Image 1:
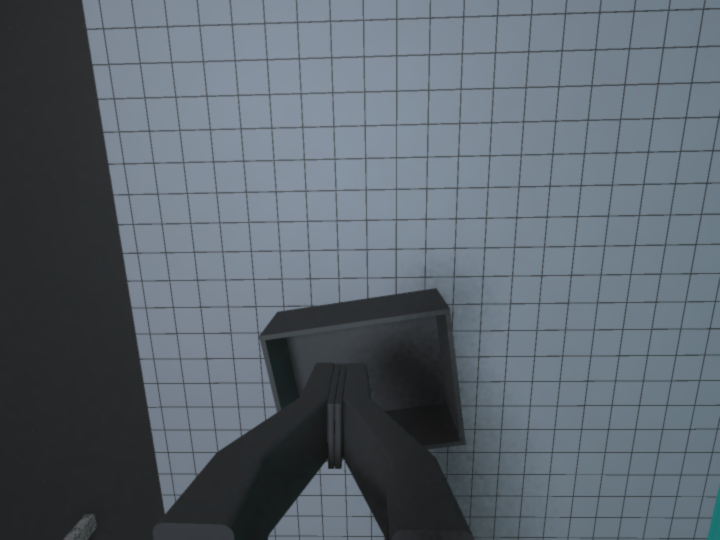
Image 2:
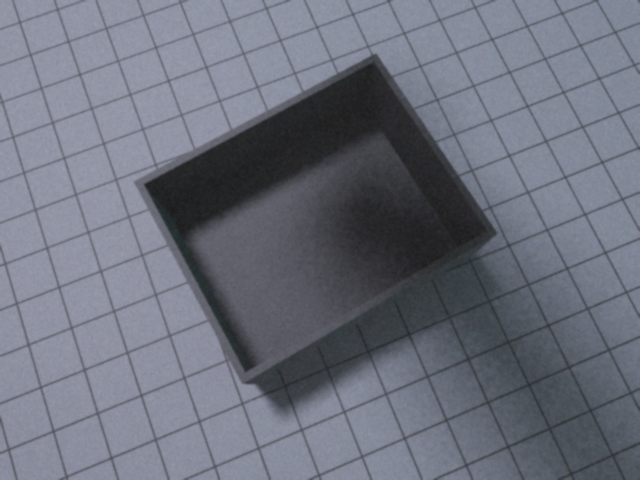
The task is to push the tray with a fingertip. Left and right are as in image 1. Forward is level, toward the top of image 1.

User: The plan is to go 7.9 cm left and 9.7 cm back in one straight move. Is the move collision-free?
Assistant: Yes.
